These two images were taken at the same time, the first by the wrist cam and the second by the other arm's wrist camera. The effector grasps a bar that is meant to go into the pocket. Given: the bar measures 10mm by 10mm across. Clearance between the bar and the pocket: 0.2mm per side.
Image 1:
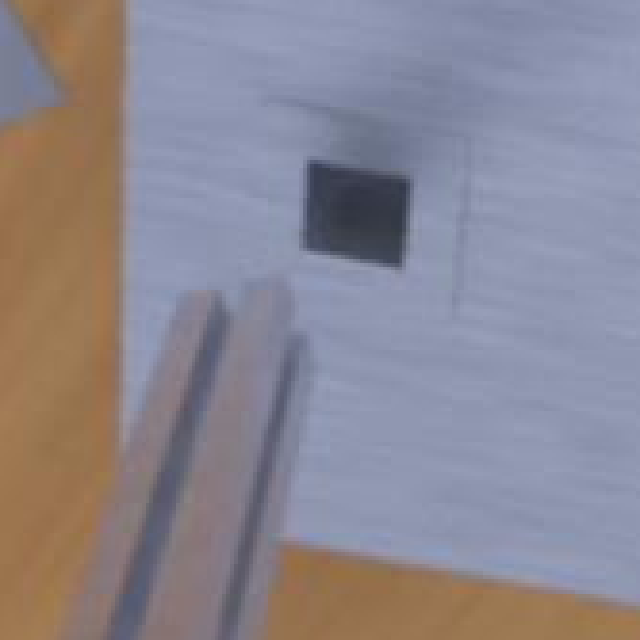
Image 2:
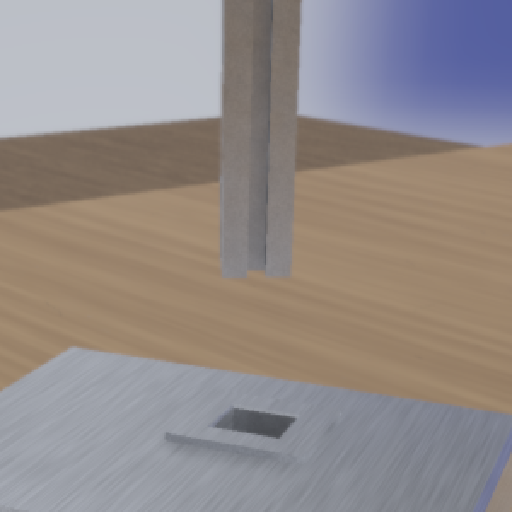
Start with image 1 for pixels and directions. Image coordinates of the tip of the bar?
(249,329)

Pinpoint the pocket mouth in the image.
(356,217)

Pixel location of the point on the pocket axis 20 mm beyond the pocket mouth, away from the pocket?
(308,297)

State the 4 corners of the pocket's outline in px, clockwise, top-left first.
(309,162), (409,181), (401,271), (303,253)

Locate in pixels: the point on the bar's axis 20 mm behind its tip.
(220,433)

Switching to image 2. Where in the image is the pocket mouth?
(255,420)

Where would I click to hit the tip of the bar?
(254,264)

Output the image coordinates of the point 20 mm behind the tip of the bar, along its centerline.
(257,131)

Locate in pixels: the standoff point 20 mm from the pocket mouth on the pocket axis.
(263,292)

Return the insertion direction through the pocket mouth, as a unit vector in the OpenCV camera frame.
[-0.02, 0.91, 0.41]

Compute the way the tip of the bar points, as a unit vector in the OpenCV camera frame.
[0.04, 0.85, 0.53]

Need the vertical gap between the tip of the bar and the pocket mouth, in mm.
22.7 mm

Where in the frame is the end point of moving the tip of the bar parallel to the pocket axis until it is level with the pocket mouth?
(245,408)

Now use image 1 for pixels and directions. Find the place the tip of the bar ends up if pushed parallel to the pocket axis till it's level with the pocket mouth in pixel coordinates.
(309,236)

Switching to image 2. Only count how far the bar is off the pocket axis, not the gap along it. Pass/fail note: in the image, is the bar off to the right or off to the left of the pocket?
Off to the left

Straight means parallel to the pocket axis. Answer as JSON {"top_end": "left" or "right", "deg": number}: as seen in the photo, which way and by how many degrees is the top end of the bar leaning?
{"top_end": "left", "deg": 2}

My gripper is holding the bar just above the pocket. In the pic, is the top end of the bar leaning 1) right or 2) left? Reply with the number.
2

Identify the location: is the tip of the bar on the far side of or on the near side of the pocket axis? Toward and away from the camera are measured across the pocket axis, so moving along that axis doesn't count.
far side

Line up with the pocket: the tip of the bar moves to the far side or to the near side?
near side

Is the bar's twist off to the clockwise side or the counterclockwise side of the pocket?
counterclockwise

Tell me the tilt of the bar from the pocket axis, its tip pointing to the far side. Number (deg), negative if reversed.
+8

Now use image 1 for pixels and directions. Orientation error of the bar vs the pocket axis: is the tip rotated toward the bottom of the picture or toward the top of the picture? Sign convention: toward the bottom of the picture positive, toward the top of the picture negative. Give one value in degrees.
-1

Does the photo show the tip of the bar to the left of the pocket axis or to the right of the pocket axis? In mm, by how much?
left, 5.2 mm
